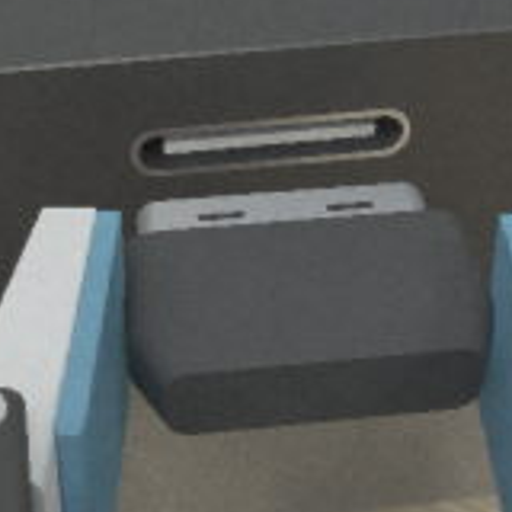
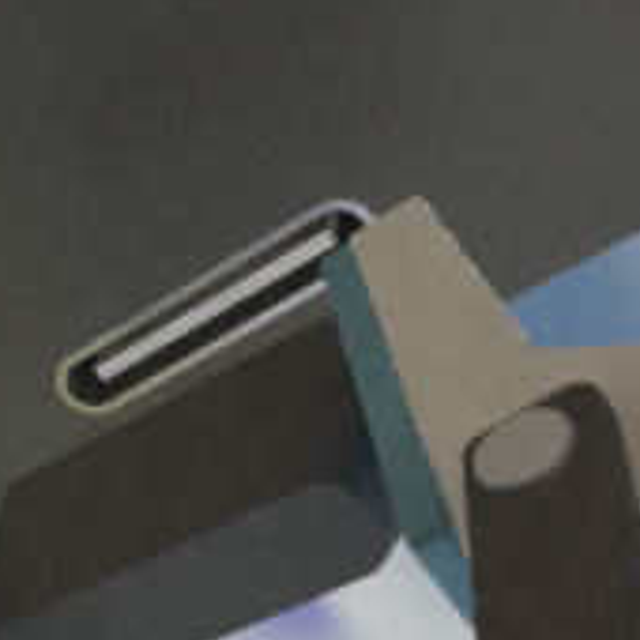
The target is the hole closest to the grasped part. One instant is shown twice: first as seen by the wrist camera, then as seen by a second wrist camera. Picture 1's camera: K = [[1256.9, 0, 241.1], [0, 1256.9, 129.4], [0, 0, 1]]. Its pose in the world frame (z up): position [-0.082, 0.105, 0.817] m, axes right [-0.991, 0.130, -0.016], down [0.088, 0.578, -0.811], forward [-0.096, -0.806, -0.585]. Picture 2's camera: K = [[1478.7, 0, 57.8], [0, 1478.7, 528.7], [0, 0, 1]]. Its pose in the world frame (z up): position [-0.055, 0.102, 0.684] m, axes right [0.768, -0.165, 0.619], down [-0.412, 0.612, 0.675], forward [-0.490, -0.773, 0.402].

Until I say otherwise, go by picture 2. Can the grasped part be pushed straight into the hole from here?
Not yet. Shift the grasped part 1.1 mm left. Then push it straight in.
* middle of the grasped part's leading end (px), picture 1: (279, 208)
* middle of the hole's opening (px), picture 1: (272, 142)
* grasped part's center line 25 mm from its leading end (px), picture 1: (323, 380)
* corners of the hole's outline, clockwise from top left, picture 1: (139, 137), (401, 113), (399, 148), (142, 172)
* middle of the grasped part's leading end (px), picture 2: (210, 390)
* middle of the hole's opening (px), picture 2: (209, 313)
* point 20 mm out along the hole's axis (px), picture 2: (186, 444)
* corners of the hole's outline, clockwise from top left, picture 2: (56, 373), (344, 200), (377, 246), (90, 412)
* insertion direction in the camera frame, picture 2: [0.16, -0.61, 0.77]
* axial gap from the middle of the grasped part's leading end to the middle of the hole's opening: 12.5 mm
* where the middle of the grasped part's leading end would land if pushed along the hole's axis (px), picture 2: (222, 312)
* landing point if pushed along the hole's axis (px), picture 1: (263, 140)
